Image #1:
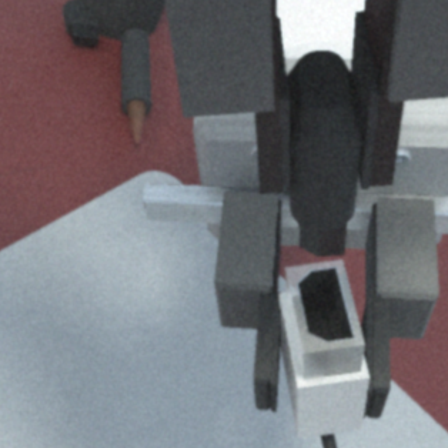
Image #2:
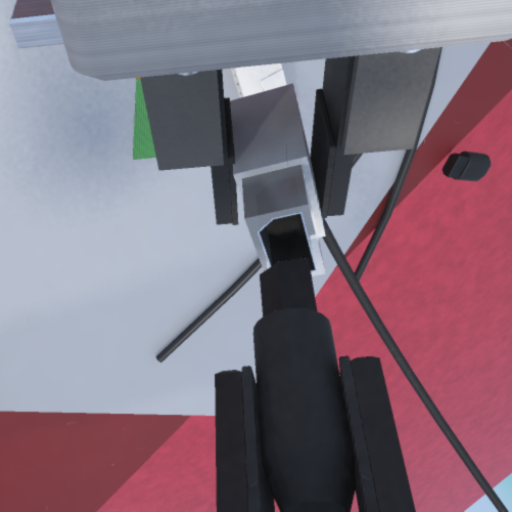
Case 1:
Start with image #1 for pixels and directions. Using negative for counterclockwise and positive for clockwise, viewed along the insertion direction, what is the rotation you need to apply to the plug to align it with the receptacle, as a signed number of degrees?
-6°
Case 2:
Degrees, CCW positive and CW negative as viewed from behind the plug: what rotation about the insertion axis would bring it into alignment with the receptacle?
6°
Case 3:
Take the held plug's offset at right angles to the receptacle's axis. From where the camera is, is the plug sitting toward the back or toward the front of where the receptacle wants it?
back
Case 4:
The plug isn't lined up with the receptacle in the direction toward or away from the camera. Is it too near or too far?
Too far
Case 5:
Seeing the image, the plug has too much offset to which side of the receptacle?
The left
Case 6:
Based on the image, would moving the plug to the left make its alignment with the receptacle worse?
Yes
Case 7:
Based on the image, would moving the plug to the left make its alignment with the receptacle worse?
Yes
